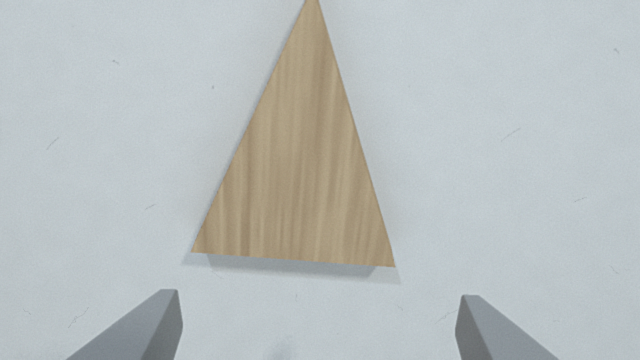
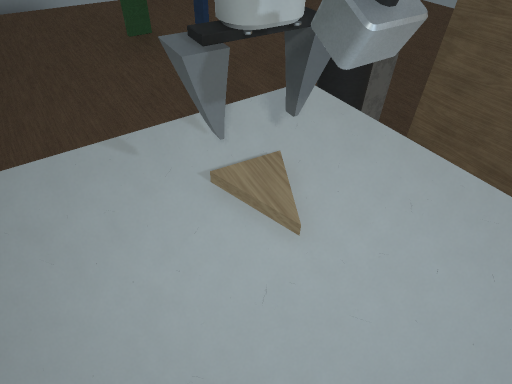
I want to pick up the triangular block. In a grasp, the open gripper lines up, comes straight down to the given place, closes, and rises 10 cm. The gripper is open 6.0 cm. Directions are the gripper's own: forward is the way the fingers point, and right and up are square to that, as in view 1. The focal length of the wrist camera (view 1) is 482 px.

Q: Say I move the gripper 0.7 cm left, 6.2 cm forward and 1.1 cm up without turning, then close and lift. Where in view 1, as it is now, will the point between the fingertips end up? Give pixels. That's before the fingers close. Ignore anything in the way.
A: (300, 145)

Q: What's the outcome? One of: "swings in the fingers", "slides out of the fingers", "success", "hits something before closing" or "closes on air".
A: success
